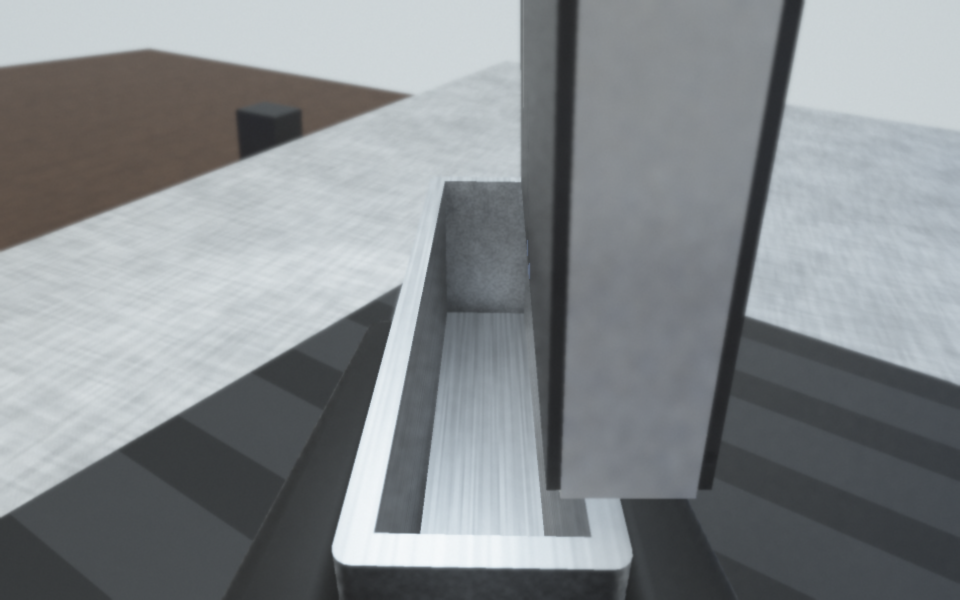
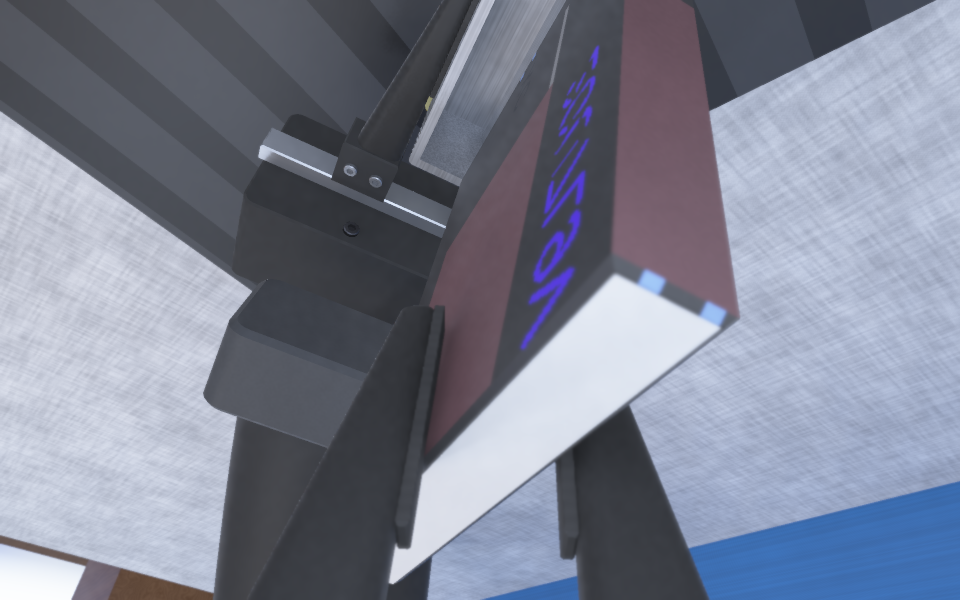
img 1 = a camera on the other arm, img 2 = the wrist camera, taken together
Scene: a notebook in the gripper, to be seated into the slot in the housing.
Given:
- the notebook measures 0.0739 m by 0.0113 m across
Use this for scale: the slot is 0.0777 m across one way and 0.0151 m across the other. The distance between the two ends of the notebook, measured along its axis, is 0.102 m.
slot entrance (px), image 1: (485, 280)
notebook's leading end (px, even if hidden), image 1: (574, 269)
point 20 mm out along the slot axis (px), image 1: (488, 115)
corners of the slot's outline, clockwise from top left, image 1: (444, 180), (530, 181), (591, 537), (373, 533)
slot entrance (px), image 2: (511, 45)
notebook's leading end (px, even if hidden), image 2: (552, 73)
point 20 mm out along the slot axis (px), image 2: (500, 90)
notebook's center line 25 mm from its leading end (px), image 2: (540, 130)
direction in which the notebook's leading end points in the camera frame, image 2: [0.18, -0.70, 0.69]
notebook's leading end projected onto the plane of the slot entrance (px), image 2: (553, 69)
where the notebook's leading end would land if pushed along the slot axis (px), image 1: (573, 283)
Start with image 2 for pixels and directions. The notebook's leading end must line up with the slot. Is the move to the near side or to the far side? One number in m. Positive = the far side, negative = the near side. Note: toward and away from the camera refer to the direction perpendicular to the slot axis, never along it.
-0.004
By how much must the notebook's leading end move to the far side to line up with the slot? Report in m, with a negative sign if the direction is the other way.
-0.004
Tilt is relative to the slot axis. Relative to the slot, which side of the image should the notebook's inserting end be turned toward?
Left
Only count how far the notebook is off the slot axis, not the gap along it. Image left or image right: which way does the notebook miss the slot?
Image right
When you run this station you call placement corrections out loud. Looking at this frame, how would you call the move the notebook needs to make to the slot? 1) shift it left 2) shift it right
1
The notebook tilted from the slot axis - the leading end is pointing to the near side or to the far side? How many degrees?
1 degree to the far side
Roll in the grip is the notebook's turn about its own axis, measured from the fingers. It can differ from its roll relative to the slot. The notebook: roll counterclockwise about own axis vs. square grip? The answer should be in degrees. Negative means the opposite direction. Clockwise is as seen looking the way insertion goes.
-25
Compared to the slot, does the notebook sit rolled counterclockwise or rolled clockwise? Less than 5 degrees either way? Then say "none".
none
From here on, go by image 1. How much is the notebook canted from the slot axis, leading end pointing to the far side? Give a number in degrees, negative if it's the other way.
0
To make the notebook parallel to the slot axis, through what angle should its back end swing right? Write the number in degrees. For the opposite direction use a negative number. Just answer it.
+2
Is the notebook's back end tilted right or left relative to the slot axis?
left
